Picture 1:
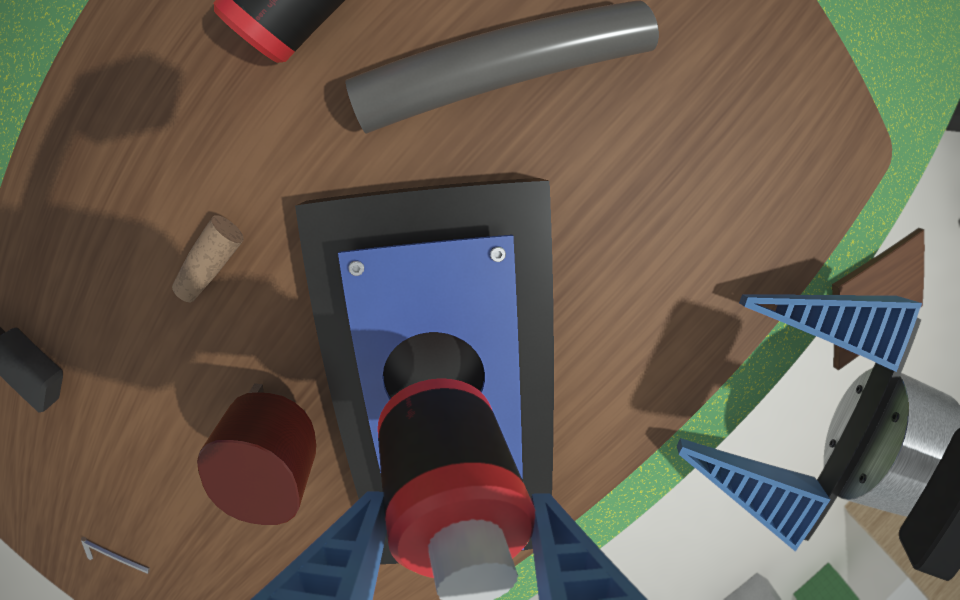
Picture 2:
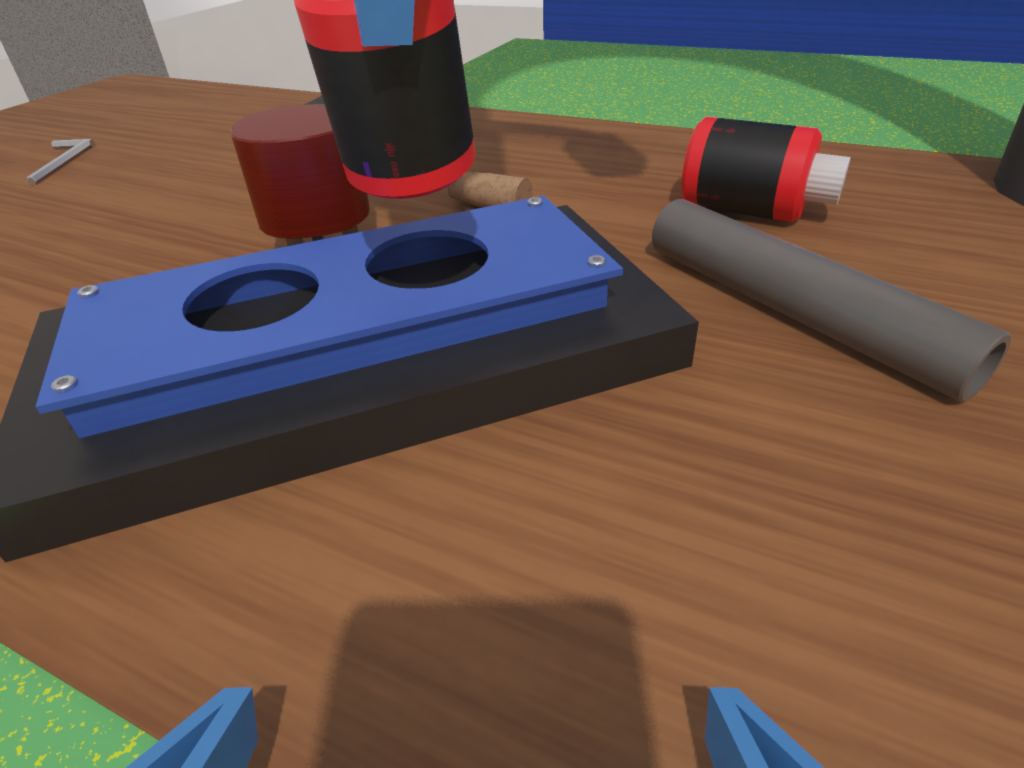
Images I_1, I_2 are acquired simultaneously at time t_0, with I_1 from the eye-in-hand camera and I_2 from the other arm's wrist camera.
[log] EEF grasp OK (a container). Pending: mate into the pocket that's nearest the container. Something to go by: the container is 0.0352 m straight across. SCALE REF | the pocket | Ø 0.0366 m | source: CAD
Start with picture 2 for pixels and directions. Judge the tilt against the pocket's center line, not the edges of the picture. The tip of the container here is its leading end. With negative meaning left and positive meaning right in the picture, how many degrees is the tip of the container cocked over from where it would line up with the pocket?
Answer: 4°
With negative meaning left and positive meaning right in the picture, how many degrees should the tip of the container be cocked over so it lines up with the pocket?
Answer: -4°
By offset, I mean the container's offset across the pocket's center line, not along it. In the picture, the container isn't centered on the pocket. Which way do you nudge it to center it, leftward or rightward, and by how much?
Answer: Rightward, 1 mm
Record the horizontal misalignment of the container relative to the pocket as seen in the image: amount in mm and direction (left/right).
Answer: 1 mm left
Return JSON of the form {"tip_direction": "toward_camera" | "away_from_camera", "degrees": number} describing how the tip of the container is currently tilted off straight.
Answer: {"tip_direction": "away_from_camera", "degrees": 8}
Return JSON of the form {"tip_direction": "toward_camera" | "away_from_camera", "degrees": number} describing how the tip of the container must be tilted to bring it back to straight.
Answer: {"tip_direction": "toward_camera", "degrees": 8}
